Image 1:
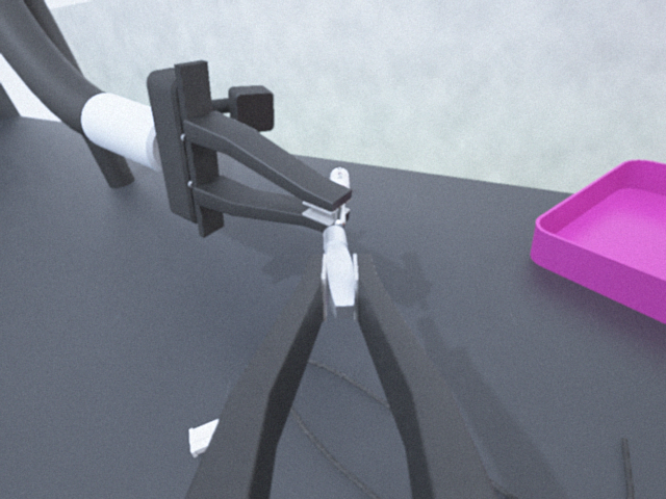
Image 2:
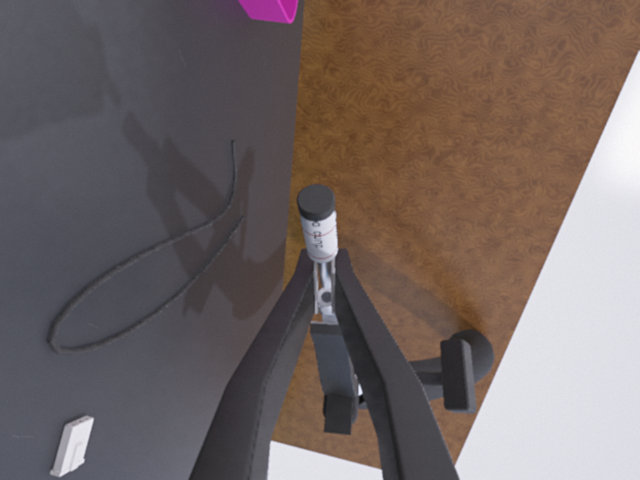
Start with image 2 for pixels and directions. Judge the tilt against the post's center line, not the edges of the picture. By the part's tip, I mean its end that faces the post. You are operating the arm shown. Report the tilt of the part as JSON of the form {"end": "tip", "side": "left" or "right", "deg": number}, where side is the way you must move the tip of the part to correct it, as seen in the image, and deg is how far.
{"end": "tip", "side": "right", "deg": 3.0}

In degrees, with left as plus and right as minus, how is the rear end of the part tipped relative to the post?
-3.0°

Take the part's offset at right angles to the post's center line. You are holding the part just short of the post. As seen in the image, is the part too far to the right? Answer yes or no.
No

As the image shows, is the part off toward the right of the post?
No

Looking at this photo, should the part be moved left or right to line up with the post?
It should be moved right.

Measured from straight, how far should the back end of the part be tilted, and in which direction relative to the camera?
3.8°, toward the camera

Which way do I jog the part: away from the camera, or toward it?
away

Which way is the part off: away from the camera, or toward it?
toward
